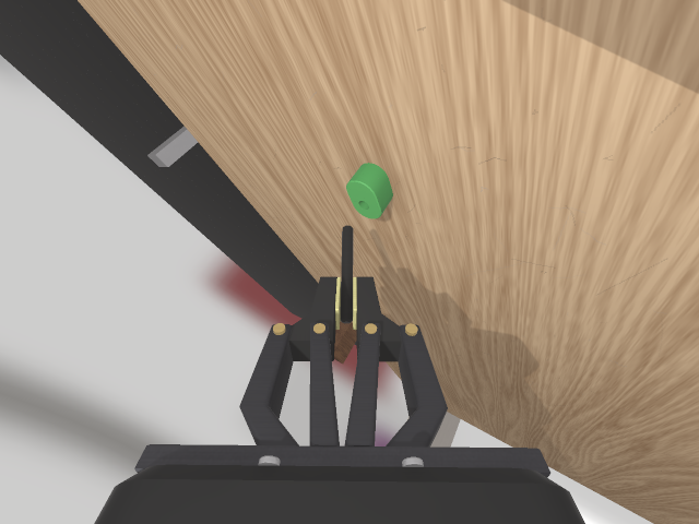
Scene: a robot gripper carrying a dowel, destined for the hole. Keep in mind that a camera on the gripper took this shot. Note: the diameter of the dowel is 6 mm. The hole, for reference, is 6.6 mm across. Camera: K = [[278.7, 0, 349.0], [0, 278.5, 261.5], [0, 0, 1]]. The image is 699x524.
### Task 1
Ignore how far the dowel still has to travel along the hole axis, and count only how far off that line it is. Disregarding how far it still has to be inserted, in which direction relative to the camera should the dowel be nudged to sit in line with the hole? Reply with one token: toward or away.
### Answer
toward
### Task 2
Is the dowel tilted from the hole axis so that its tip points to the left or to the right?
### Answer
Left
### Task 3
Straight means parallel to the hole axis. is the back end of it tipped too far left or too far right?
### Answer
right
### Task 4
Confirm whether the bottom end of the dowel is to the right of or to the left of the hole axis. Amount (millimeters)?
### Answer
0.4 mm left
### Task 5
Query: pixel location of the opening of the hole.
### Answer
[363, 205]
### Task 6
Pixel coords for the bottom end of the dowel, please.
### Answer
[347, 227]
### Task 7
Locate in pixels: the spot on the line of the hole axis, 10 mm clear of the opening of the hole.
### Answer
[354, 218]
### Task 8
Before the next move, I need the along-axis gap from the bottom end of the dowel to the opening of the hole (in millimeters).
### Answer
14.8
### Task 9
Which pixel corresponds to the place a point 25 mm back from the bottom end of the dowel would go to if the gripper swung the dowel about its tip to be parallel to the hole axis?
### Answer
[322, 262]
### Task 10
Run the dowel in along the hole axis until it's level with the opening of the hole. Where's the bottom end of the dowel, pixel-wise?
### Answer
[361, 208]
